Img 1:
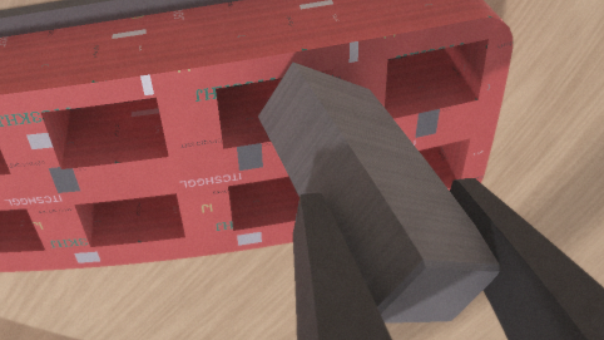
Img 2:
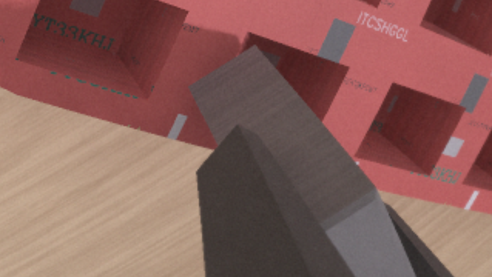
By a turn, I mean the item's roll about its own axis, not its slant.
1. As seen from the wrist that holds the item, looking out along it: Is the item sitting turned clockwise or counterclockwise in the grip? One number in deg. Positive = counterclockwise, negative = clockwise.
-25

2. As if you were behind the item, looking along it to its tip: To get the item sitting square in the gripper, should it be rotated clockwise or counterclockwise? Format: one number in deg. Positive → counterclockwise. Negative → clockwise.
25

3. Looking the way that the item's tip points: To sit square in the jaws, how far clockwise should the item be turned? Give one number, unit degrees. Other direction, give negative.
-25

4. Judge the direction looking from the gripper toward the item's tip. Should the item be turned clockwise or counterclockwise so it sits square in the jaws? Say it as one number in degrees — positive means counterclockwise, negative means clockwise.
25
